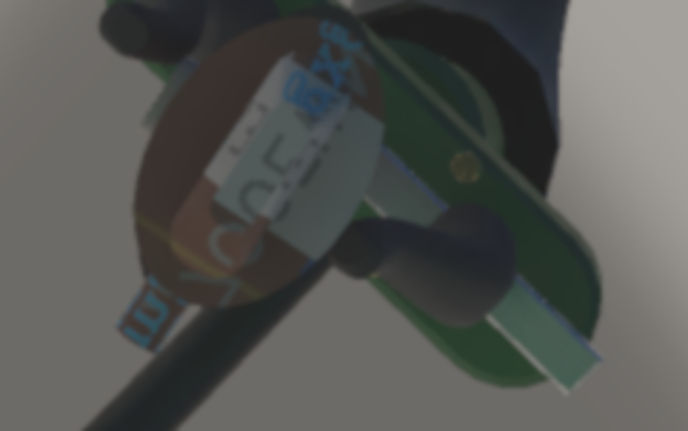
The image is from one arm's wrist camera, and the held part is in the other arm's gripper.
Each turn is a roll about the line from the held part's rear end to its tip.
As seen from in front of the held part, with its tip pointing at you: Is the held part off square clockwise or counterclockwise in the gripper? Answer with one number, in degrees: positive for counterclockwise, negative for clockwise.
+10

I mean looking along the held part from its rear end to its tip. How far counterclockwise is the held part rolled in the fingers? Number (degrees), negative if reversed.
-10

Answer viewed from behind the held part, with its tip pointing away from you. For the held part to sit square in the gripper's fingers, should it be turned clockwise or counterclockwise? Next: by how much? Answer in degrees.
10 degrees counterclockwise
